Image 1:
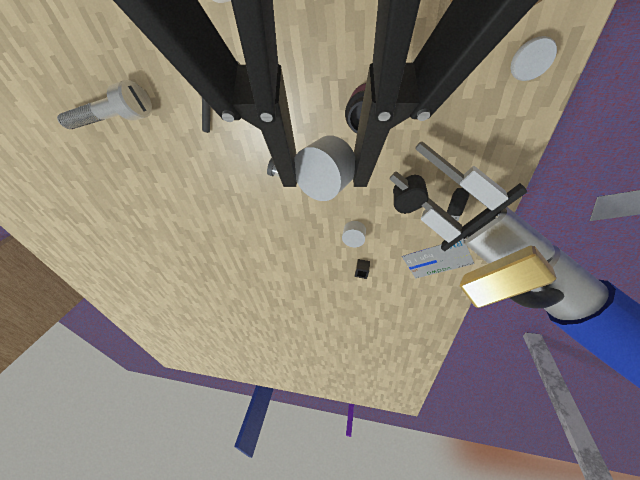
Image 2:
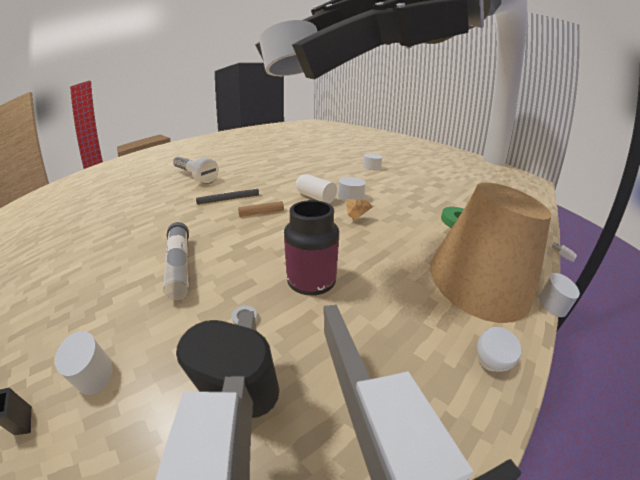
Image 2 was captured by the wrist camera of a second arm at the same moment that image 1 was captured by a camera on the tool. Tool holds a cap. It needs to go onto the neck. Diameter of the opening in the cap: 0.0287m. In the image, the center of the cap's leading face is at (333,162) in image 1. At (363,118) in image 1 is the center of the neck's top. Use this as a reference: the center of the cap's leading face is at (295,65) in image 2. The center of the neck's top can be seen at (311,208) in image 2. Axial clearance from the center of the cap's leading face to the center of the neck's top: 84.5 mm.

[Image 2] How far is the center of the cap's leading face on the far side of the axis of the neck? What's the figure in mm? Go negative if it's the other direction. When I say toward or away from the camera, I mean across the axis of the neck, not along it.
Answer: +8.0
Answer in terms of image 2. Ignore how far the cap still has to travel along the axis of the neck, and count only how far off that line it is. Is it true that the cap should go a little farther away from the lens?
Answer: No
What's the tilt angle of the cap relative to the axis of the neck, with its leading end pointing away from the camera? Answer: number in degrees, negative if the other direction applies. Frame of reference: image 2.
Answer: -16
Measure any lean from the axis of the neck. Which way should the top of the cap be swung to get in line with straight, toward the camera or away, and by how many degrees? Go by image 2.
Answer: Toward the camera, 16°
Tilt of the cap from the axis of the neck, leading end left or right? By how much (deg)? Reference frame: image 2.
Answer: right, 12°
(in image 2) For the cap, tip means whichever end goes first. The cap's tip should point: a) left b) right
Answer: a
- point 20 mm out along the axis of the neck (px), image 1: (361,125)
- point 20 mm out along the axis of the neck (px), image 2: (312,177)
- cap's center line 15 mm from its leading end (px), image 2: (289,43)
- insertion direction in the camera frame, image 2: [-0.02, 0.85, 0.53]
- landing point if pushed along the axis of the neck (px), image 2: (295,203)
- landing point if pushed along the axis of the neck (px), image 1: (348,122)
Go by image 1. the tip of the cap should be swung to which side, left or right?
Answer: left
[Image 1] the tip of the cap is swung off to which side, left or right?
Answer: right
